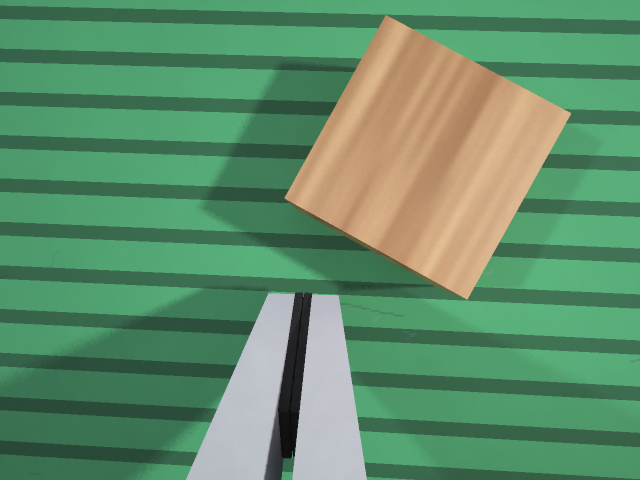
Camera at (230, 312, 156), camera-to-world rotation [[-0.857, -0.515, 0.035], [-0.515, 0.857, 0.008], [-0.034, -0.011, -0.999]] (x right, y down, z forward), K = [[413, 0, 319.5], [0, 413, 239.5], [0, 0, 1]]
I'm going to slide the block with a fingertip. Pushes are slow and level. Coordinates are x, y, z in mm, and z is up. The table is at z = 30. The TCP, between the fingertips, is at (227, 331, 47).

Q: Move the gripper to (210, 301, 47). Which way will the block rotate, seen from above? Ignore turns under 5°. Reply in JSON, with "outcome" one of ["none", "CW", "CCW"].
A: {"outcome": "CCW"}

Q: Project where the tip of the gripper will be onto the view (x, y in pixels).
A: (418, 248)

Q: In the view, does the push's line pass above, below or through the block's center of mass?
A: Below it
